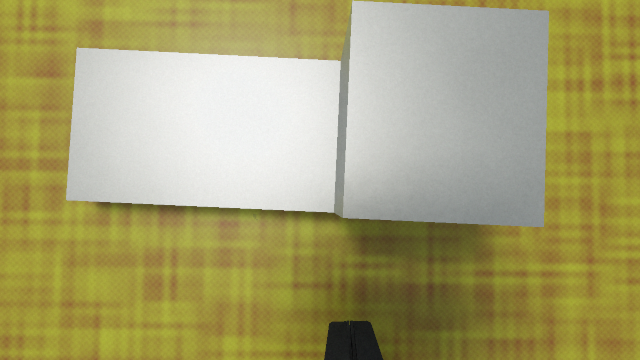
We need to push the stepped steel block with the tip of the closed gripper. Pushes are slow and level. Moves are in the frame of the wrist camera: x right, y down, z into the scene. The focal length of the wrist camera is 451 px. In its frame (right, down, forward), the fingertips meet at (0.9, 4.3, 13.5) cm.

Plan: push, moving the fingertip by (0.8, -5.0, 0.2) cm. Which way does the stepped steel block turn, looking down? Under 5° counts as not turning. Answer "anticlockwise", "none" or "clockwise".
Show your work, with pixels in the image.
The push goes from (349, 324) to (374, 157).
In the image, it goes mostly up.
The center of mass is at (337, 133).
The push's line passes right of the center of mass.
Pushing up, right of the center of mass, turns it counterclockwise.
Answer: anticlockwise

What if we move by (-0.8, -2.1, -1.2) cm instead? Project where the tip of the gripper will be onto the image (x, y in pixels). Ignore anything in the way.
(324, 261)

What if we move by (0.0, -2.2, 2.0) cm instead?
(345, 242)

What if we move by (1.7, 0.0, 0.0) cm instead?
(407, 324)

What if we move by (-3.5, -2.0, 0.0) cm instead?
(232, 256)
